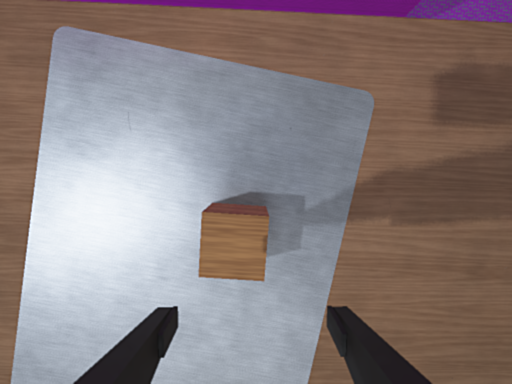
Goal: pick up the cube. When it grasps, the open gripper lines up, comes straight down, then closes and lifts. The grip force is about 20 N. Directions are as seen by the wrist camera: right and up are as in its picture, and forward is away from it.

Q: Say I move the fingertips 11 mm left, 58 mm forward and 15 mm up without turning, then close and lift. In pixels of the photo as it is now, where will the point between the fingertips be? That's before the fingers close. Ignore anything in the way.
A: (236, 250)

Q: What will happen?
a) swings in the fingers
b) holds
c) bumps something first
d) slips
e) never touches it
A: e

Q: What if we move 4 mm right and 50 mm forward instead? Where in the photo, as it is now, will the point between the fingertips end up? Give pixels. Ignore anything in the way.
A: (260, 277)

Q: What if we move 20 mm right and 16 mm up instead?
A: (300, 279)

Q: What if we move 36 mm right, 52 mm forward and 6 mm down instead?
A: (310, 286)

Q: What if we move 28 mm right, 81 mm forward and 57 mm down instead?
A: (291, 339)

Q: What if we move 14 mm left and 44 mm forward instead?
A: (229, 280)

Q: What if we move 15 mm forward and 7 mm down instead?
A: (253, 316)

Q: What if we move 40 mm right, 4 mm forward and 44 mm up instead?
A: (341, 212)
